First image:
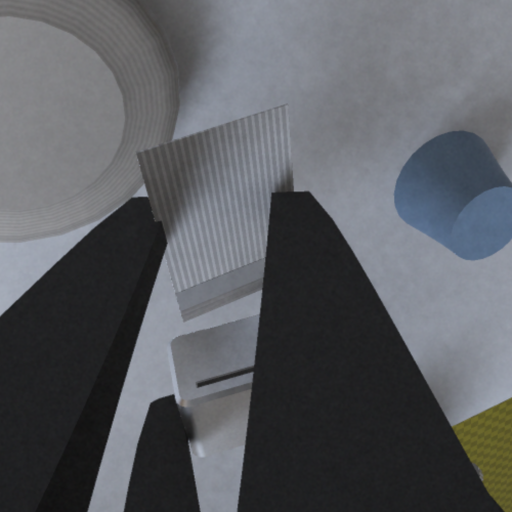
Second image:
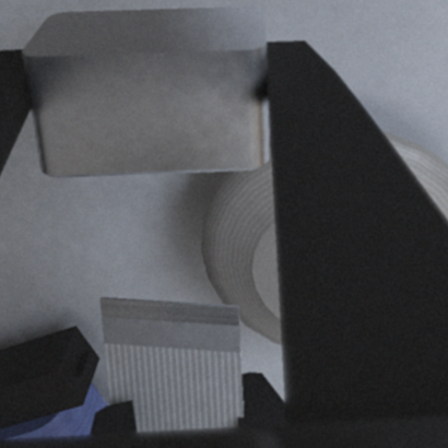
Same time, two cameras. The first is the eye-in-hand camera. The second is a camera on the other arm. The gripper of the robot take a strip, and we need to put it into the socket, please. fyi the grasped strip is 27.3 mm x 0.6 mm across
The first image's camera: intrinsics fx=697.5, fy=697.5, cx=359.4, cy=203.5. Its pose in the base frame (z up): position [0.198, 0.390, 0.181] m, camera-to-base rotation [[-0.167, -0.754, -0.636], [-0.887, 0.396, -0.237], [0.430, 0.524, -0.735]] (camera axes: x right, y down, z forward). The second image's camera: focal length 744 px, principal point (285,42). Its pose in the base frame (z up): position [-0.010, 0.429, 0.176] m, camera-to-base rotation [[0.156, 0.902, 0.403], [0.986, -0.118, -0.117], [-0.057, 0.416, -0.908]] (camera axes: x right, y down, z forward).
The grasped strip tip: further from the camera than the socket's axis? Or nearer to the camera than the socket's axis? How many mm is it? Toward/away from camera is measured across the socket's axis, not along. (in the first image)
2.7 mm nearer
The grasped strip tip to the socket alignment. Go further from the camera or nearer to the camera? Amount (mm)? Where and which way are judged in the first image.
2.7 mm further
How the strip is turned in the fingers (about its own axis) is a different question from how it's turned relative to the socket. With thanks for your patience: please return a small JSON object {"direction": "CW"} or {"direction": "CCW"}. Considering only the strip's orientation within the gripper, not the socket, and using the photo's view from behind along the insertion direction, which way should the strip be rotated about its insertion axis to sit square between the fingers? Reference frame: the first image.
{"direction": "CW"}
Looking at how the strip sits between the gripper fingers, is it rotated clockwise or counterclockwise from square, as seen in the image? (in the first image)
Counterclockwise
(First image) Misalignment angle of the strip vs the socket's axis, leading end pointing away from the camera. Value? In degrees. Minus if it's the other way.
6
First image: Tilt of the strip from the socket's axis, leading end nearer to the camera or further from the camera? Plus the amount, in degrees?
6 degrees further
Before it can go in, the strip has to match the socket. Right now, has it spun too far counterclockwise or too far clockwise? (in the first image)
counterclockwise
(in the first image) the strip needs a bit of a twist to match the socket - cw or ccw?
cw
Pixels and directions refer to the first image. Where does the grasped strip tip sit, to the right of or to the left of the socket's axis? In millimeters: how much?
0.6 mm right
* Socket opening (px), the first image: (253,368)
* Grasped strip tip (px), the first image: (242,296)
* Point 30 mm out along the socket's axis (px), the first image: (238,284)
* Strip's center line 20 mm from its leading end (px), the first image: (232,235)
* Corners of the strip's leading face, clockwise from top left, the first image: (184,319), (296,272), (297,274), (185,321)
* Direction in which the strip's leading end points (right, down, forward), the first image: [-0.02, 0.70, 0.72]
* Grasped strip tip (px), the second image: (168,302)
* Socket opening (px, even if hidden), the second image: (160,163)
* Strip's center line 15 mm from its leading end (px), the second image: (173,368)
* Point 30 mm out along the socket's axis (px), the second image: (172,296)
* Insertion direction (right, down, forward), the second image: [-0.01, -0.93, -0.36]
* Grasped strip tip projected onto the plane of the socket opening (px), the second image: (157,171)
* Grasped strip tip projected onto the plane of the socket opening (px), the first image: (257,376)
